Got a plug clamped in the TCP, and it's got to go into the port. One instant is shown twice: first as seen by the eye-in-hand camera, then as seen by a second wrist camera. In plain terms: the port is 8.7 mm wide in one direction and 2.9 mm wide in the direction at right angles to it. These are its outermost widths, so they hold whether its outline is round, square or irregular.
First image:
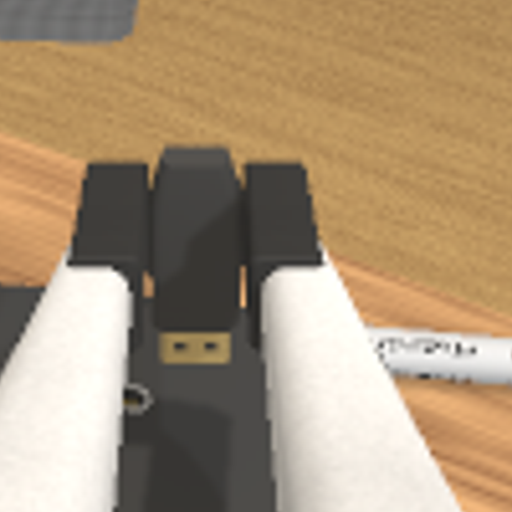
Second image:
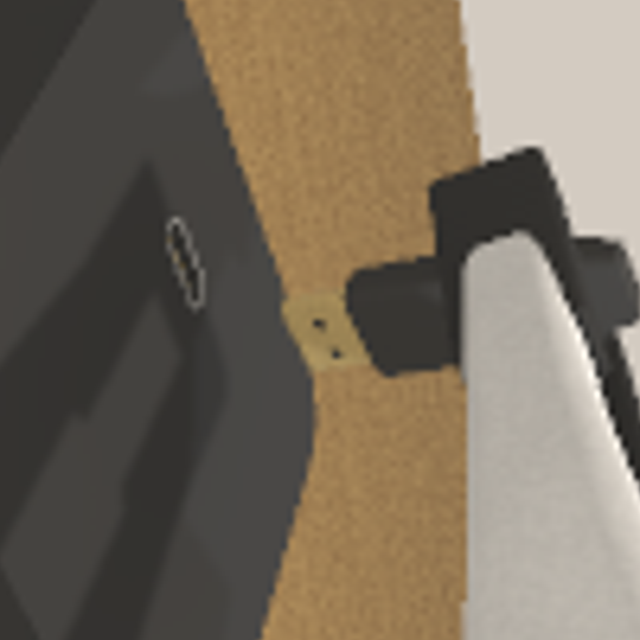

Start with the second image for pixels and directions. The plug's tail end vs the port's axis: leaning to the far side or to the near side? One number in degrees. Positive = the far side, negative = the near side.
-6
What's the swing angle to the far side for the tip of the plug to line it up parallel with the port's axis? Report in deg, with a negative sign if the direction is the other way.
-6
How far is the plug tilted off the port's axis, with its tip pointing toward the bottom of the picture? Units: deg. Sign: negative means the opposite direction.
6
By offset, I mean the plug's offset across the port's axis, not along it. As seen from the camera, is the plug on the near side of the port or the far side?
far
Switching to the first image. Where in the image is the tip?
(195, 358)
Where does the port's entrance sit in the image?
(112, 397)
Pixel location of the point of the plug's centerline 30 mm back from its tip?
(195, 167)
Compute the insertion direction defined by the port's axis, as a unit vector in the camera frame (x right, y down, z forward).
[-0.14, 0.83, 0.55]
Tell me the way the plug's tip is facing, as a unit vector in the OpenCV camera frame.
[0.00, 0.83, 0.56]
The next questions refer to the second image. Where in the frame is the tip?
(298, 335)
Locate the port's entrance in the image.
(186, 263)
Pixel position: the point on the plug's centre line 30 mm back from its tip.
(611, 283)
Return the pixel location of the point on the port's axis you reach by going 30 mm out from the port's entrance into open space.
(508, 241)
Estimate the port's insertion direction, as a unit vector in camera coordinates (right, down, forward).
[-0.94, 0.09, 0.32]
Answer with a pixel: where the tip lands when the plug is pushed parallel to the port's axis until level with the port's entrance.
(215, 339)
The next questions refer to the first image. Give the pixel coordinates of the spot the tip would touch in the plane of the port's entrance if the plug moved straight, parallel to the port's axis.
(186, 404)
